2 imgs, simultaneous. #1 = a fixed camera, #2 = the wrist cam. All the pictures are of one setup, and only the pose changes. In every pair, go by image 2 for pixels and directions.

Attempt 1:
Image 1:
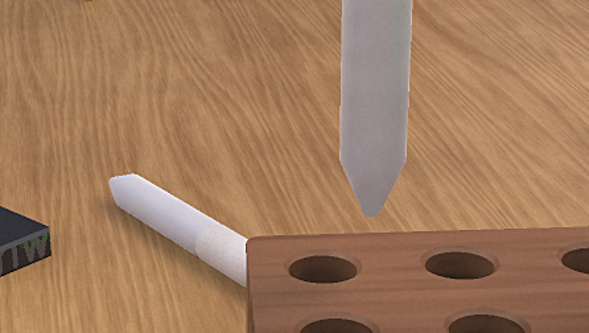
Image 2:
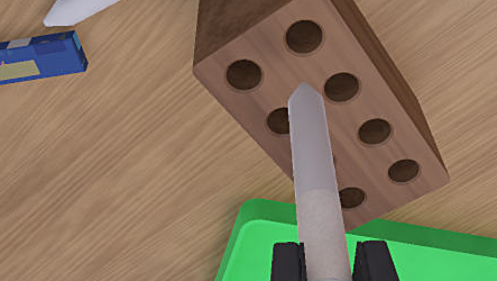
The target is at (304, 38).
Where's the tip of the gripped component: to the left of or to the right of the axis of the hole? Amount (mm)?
Left, 2.6 mm
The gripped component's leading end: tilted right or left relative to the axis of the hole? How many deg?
Right, 1 deg

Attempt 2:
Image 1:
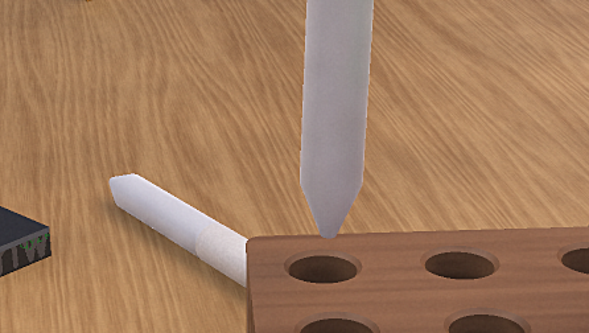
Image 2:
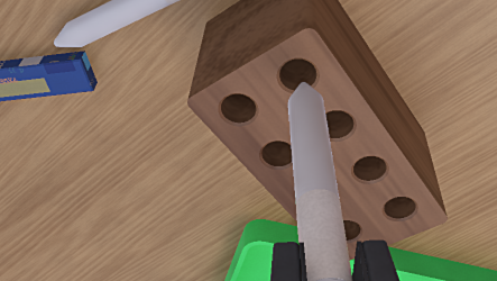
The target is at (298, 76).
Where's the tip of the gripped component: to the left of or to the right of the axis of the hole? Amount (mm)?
Right, 1.6 mm
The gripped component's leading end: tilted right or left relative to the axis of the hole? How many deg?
Left, 3 deg

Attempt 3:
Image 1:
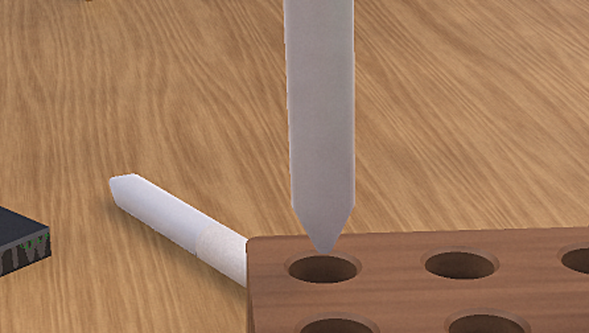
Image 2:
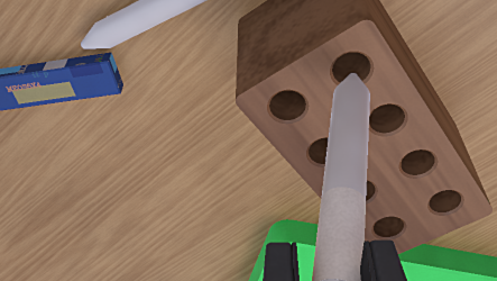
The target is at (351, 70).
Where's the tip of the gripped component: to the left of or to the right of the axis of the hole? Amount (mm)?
0.0 mm
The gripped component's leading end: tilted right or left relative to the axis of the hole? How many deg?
Right, 10 deg
